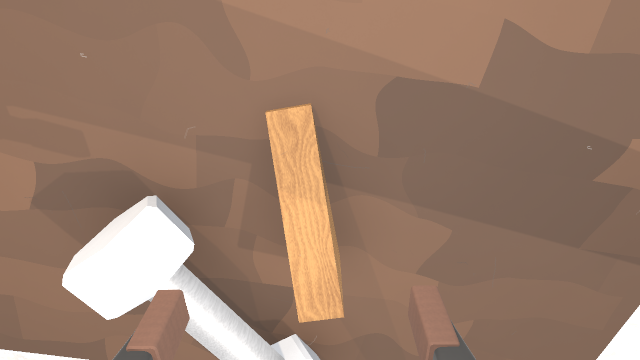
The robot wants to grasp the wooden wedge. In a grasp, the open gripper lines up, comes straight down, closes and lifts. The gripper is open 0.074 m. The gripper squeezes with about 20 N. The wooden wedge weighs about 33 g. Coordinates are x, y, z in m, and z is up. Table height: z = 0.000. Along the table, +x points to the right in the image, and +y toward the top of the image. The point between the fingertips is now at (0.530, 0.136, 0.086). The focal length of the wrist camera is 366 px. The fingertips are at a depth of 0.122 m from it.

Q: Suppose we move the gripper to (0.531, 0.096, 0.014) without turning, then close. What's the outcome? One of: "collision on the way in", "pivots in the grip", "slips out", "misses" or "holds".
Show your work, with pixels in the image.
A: Open fingertips: (242, 258) and (374, 256)
Their height above the table: 0.014 m
Way in: clear.
The fingers overlap it by 0.031 m from their tips.
Width at the pads: 0.023 m
Once gripped, the pads press on it about 5° from head-on.
Weight: about 33 g
Center of mass: (310, 228), 0.022 m horizontally from the middle of where it's gripped
The pads can hold that.
Answer: holds
